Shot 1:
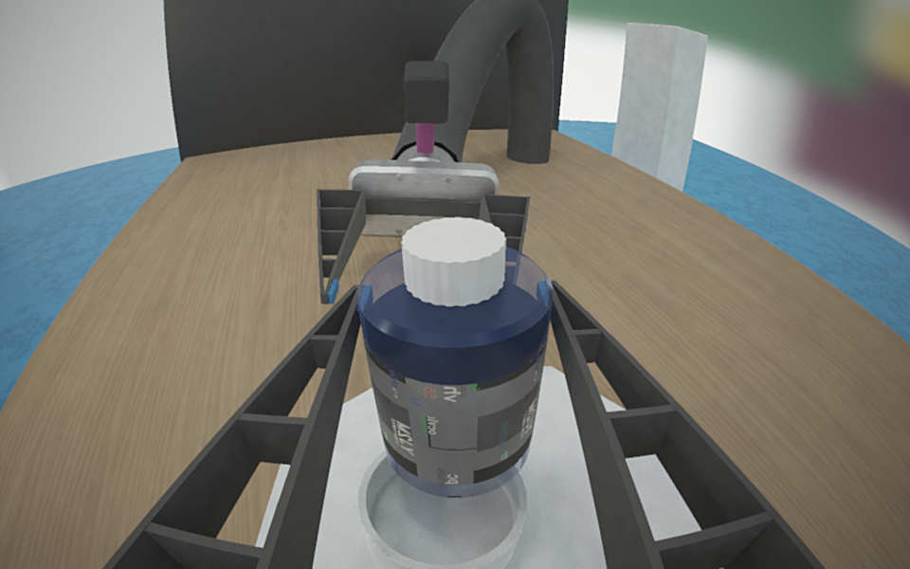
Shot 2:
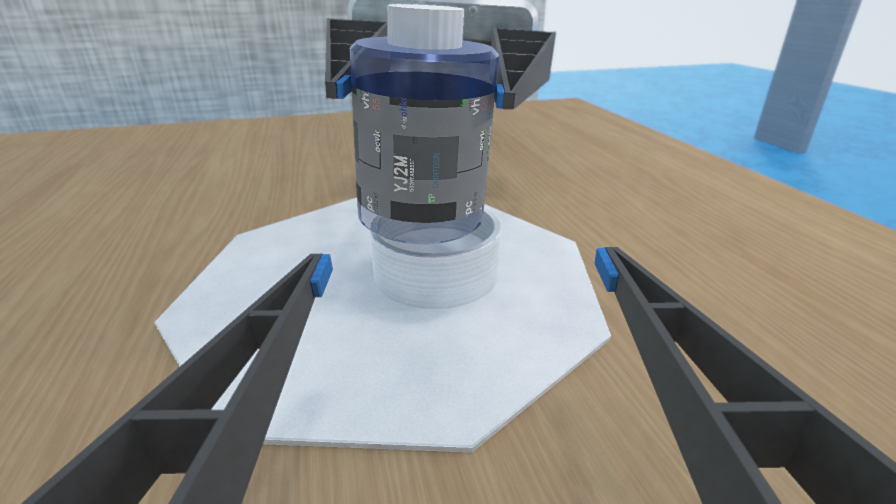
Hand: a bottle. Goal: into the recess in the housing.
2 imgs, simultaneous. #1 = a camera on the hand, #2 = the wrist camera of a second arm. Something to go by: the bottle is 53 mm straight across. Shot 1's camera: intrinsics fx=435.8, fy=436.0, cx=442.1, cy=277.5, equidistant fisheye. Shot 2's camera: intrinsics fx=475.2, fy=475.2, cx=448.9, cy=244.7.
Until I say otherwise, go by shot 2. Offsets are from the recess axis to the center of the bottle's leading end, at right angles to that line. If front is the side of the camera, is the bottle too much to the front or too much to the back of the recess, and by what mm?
Too much to the front, 16.7 mm.
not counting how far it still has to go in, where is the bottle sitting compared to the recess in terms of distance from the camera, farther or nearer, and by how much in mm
nearer, 16.7 mm
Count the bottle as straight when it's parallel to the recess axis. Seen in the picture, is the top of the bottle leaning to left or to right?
right
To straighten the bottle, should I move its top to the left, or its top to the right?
Top to the left
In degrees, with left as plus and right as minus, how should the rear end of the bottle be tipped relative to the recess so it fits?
+3.1°
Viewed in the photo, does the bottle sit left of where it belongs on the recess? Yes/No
Yes
